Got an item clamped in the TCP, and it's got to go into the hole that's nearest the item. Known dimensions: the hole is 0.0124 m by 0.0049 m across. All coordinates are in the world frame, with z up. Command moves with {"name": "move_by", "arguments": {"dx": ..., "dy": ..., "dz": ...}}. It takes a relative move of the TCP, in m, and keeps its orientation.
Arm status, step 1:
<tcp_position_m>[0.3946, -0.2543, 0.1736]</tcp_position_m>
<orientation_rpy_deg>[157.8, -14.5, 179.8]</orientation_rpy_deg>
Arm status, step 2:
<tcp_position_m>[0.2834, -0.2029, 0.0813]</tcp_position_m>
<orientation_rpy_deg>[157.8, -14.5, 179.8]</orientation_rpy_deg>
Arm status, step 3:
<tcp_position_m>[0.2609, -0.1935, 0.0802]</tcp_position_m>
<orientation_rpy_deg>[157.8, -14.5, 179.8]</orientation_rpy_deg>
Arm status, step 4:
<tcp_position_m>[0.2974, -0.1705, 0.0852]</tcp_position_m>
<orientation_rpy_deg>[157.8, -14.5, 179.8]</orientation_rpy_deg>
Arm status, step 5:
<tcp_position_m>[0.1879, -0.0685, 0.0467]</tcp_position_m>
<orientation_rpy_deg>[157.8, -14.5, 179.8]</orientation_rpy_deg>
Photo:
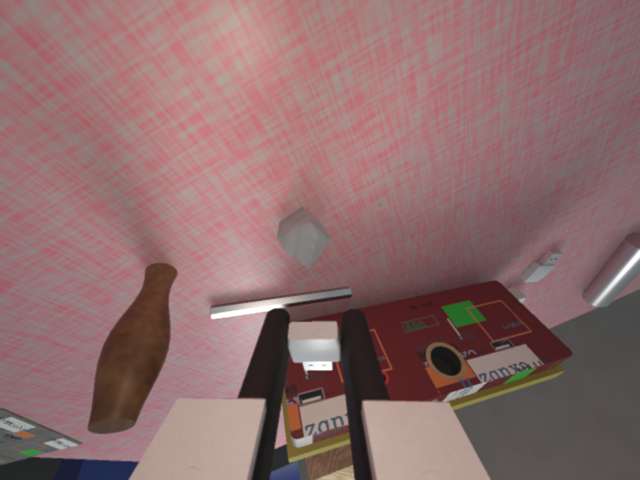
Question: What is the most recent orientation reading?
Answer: [157.8, -14.5, 179.8]
